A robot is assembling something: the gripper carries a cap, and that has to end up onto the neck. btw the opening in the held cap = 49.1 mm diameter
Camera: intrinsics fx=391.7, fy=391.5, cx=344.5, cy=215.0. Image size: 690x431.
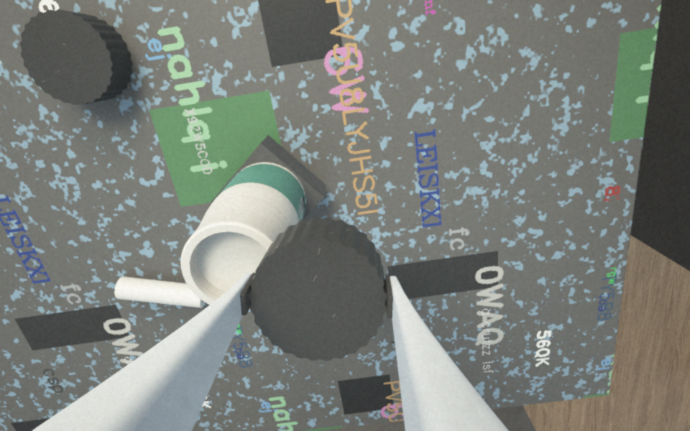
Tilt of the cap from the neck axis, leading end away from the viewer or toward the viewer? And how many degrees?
4° away
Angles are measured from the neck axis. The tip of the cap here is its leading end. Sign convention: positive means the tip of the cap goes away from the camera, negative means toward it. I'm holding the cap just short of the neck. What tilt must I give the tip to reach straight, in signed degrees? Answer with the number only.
-4
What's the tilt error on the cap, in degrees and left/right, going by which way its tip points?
4° right
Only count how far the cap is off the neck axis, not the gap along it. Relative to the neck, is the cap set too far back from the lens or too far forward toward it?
Too far forward toward the lens, 13.0 mm.
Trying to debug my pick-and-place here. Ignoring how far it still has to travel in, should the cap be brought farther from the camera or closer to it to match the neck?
Farther
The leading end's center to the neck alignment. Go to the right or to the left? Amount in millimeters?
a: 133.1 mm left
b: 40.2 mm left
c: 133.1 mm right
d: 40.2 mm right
b
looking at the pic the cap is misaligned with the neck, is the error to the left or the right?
to the right
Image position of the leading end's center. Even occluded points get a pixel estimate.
(323, 273)
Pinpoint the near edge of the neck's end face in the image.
(242, 226)
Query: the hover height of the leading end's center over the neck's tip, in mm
4.5
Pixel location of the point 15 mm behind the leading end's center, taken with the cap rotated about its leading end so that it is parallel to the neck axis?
(322, 292)
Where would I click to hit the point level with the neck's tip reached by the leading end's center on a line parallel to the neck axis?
(323, 268)
